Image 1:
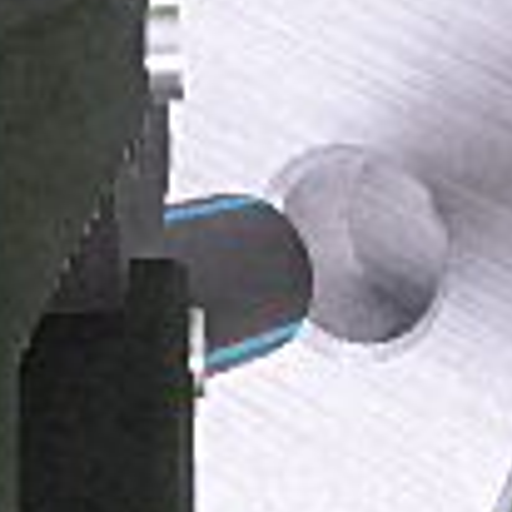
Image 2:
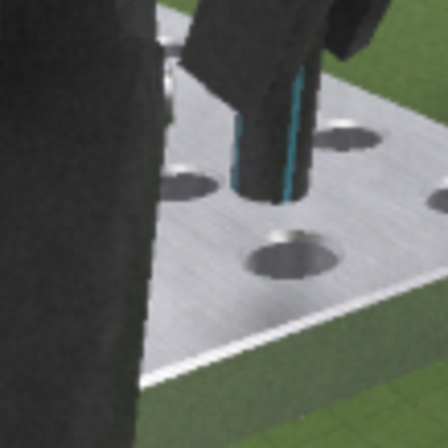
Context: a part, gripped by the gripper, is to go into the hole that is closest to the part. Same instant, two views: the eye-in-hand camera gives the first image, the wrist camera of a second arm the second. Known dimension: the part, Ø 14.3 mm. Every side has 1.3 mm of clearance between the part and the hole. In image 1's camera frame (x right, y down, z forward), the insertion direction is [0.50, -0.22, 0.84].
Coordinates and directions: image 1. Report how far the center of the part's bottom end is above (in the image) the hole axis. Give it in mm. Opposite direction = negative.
+1.7
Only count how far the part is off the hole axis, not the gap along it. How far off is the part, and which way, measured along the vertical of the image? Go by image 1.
1.7 mm toward the top
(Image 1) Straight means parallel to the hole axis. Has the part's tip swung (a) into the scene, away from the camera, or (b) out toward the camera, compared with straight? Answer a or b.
a
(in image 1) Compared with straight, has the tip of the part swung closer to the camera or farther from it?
farther
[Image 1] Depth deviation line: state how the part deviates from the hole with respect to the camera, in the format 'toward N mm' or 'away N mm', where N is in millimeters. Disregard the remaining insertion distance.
away 3.8 mm
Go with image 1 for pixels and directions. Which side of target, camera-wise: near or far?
Far.
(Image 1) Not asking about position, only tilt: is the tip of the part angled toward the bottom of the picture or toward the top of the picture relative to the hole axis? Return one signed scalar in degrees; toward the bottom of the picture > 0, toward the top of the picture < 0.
+2.2
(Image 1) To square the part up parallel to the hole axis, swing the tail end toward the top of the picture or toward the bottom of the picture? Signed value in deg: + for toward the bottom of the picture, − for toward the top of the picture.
+2.2
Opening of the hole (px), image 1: [348, 254]
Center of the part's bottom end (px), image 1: [237, 277]
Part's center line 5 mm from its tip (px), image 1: [210, 284]
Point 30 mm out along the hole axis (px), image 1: [159, 331]
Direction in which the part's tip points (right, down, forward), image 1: [0.40, -0.14, 0.90]
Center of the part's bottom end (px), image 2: [269, 189]
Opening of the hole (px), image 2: [291, 254]
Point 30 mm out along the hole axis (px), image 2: [283, 99]
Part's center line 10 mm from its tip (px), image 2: [274, 138]
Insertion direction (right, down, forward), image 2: [0.05, 0.87, 0.50]
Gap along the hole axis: 11.9 mm
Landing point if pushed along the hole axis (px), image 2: [272, 249]
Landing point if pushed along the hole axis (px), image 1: [307, 250]
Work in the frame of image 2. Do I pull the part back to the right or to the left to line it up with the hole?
right
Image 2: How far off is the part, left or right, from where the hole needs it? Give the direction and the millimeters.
3.3 mm left
